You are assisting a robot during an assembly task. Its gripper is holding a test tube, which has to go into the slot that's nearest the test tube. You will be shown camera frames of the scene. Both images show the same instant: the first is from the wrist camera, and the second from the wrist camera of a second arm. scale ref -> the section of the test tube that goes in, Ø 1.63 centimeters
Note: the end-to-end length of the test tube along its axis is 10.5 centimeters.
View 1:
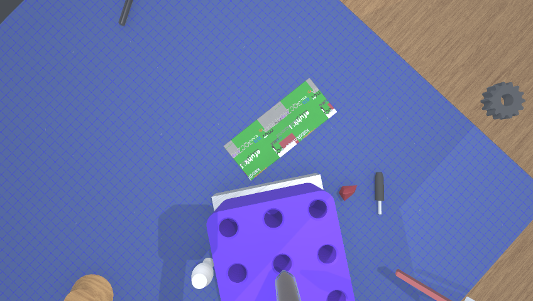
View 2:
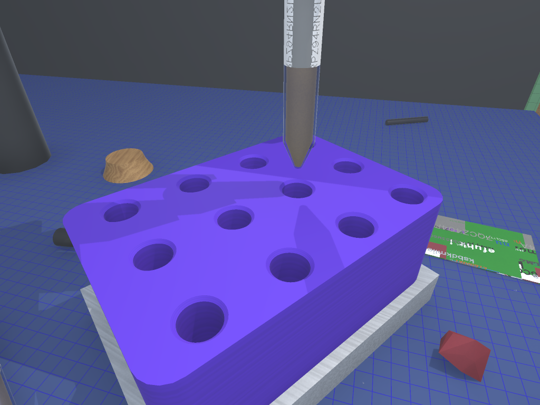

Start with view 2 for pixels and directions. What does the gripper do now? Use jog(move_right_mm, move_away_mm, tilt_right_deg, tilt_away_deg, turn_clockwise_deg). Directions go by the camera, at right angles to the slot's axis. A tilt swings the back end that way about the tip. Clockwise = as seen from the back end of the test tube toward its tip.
jog(0.1, -0.2, 0, 0, 0)
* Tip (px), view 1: (283, 272)
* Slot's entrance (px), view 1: (282, 264)
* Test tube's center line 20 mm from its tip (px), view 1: (286, 286)
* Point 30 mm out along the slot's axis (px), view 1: (286, 284)
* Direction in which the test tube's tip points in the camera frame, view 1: [-0.02, 0.02, 1.00]
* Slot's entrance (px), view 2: (297, 188)
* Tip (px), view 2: (297, 166)
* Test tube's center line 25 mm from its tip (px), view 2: (299, 121)
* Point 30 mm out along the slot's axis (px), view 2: (299, 137)
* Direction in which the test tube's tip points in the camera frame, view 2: [0.01, 0.82, 0.57]
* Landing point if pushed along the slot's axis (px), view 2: (297, 188)
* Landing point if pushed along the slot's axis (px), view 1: (282, 264)
